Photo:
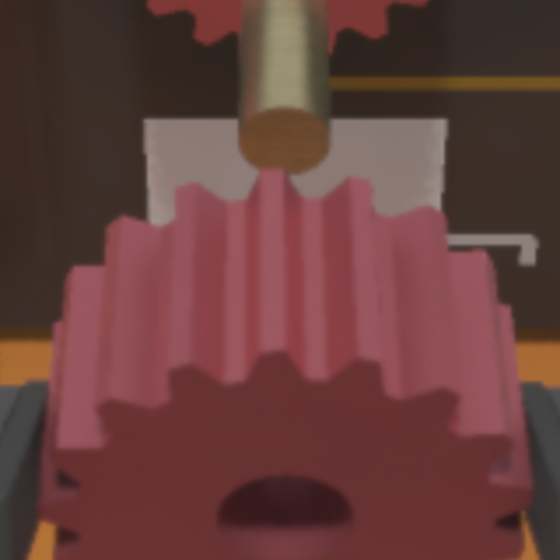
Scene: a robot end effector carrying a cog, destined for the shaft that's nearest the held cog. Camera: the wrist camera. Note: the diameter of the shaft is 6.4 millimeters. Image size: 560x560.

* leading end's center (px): [283, 336]
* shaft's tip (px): [284, 141]
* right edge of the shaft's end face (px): [331, 142]
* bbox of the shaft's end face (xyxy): [238, 107, 330, 175]
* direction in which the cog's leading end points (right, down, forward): [0.01, -0.64, 0.77]
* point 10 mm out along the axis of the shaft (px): [284, 243]

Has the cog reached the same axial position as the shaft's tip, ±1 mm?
no
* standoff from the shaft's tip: 20.5 mm
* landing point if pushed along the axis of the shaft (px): [283, 115]

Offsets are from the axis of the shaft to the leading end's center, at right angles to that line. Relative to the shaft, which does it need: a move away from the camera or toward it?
away

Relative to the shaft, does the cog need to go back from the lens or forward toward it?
Back from the lens, 2.5 mm.

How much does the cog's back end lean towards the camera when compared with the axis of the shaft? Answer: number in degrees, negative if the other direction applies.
0

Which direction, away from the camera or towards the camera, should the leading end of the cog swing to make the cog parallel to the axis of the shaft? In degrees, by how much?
0°
